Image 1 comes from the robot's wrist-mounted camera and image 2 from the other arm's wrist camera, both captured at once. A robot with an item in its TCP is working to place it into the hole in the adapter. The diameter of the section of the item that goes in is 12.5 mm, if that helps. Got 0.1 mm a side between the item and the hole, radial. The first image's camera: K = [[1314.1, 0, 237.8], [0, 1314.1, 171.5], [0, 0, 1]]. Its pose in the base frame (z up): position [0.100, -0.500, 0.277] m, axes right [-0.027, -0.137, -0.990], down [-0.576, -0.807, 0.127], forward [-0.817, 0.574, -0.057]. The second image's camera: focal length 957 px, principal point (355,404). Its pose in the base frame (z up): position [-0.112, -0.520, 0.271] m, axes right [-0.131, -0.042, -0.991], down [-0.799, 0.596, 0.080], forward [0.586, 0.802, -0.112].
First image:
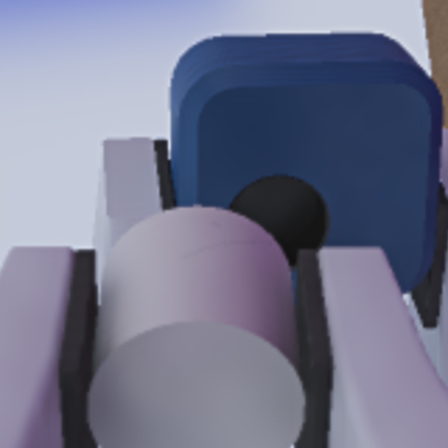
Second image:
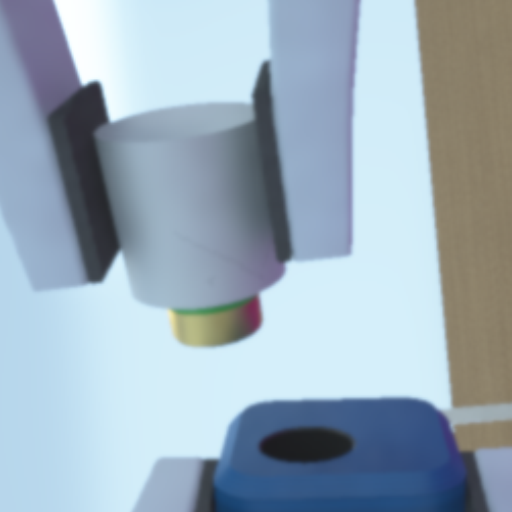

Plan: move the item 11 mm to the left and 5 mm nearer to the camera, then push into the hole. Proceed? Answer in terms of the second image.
Not yet. That move goes the wrong way. Tilt the item's back end 6° to the right and 8° further from the camera, pivoting on its tip. Move the item 11 mm to the right and 5 mm nearer to the camera. Then slide it straight in.
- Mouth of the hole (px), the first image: (277,225)
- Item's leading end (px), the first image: (197,251)
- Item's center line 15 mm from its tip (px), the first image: (196,330)
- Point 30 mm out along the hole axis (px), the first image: (319,337)
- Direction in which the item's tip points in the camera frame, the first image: [-0.02, -0.49, 0.87]
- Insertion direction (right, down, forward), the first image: [-0.12, -0.35, 0.93]
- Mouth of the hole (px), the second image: (307,443)
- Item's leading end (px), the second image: (218,329)
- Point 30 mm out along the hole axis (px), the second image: (298,224)
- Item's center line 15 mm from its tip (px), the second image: (198,221)
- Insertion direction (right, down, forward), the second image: [0.02, 0.94, 0.34]
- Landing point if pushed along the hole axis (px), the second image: (226,435)
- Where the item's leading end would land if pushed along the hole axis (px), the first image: (186,200)

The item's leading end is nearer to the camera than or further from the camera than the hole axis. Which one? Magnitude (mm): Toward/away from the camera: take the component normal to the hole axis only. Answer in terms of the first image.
7 mm nearer

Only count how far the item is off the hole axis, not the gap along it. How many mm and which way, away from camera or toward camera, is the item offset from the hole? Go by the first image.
7 mm toward the camera.

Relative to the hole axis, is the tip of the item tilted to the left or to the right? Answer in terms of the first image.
Right
